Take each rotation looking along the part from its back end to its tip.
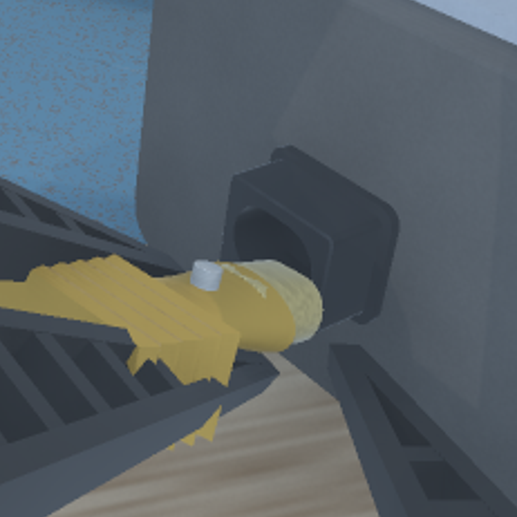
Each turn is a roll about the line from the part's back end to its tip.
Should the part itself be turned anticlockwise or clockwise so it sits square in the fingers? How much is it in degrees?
19° clockwise
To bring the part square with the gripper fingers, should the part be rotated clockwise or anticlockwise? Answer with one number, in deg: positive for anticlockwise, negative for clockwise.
-19
